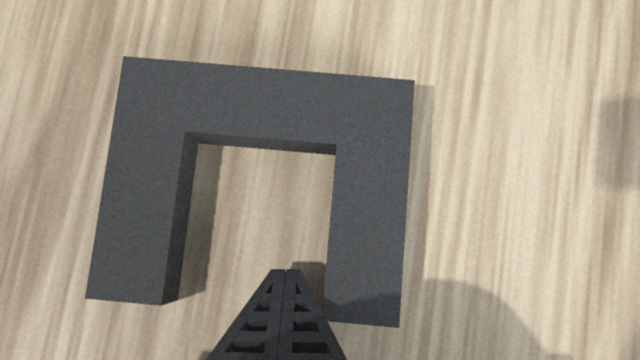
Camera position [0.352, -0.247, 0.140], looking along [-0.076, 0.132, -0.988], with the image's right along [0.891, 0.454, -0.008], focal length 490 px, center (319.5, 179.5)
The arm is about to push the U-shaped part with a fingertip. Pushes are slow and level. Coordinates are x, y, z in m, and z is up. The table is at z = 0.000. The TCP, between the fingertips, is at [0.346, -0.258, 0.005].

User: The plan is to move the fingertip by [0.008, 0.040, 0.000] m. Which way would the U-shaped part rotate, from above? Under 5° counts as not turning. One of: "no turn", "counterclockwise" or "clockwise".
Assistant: counterclockwise

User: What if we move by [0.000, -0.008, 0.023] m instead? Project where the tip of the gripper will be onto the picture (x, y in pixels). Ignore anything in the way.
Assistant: [262, 324]

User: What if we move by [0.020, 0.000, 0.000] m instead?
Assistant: [354, 320]
